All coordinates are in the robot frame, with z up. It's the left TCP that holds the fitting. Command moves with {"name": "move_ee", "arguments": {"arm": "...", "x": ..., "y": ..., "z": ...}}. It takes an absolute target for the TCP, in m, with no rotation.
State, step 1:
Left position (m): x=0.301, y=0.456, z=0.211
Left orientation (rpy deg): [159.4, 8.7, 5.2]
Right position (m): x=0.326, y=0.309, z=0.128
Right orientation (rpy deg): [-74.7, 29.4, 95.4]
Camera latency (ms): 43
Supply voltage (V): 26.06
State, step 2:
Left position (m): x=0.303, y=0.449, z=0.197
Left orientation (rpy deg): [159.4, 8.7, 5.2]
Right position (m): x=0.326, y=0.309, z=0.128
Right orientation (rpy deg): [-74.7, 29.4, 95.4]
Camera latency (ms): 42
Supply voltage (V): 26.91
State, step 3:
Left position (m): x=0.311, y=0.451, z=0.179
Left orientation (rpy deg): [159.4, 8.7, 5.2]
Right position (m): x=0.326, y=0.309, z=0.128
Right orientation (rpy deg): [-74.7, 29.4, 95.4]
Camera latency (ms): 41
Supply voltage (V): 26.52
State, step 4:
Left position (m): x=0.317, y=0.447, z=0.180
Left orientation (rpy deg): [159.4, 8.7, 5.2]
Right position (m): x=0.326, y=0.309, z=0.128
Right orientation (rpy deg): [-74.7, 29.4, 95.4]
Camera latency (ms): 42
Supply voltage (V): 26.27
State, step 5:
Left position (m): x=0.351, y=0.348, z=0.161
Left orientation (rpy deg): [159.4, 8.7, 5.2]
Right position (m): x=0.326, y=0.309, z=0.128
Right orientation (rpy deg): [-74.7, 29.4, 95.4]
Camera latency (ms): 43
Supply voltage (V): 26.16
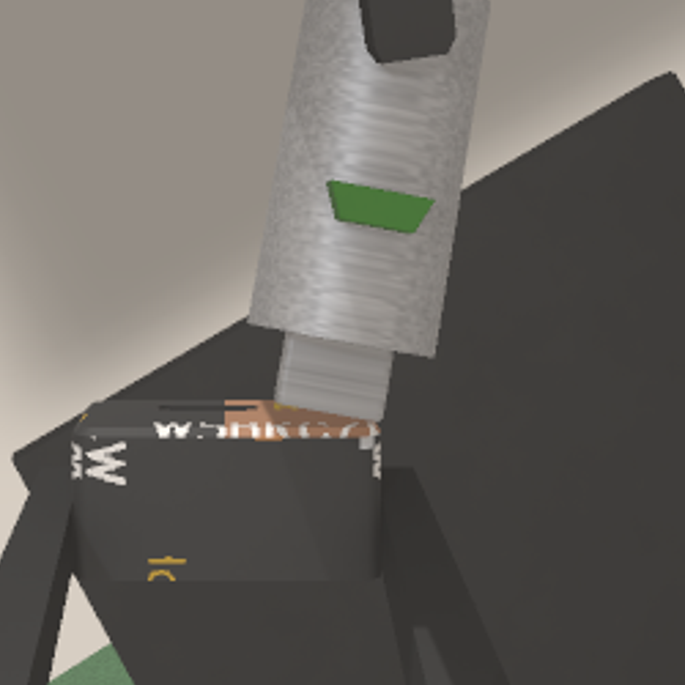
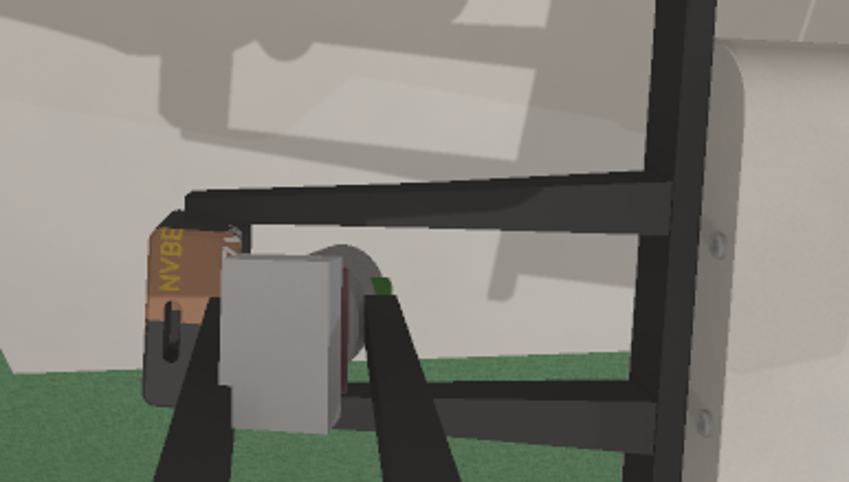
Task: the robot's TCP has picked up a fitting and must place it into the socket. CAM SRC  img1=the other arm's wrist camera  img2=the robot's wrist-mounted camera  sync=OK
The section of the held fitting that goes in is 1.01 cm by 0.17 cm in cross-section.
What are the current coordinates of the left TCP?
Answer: x=0.351, y=0.348, z=0.161

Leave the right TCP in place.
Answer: {"name": "move_ee", "arguments": {"arm": "right", "x": 0.326, "y": 0.309, "z": 0.128}}
